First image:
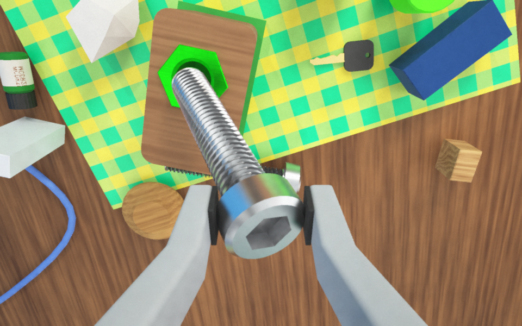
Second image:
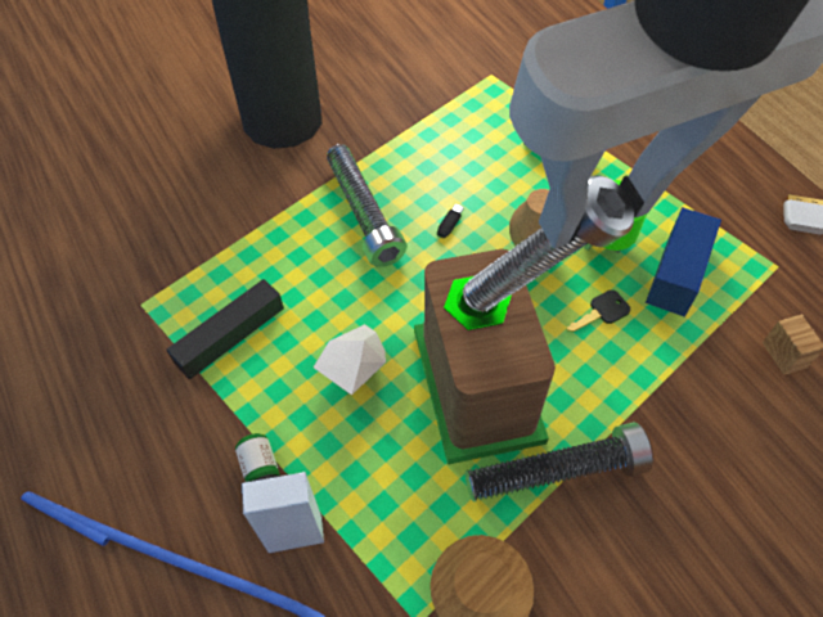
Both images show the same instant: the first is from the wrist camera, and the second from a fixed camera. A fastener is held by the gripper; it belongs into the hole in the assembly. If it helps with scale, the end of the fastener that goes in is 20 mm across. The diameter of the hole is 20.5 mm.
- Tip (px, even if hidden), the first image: (188, 83)
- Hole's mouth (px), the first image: (192, 80)
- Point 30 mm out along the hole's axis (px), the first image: (182, 89)
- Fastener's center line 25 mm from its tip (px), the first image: (201, 106)
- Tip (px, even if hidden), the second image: (476, 296)
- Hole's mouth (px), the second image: (477, 300)
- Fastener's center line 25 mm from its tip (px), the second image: (501, 278)
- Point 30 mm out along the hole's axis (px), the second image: (481, 270)
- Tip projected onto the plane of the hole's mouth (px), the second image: (476, 302)
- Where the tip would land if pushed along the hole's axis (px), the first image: (190, 81)
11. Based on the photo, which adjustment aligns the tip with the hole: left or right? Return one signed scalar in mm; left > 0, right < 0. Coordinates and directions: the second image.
-0.7
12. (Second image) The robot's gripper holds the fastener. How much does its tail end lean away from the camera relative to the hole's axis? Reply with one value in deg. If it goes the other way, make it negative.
-4
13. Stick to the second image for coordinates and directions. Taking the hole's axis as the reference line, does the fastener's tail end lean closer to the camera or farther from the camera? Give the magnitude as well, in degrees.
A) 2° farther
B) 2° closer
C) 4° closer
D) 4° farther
C
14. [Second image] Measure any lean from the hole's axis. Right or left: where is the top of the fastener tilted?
right
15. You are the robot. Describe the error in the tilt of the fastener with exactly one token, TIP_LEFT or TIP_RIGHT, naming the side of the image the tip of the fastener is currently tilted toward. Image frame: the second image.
TIP_LEFT
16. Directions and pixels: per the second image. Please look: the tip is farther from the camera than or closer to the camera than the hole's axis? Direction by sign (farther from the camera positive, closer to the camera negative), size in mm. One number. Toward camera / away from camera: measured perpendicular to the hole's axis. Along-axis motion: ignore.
-1.2
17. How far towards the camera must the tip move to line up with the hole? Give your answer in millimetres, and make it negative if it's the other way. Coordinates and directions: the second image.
-1.2
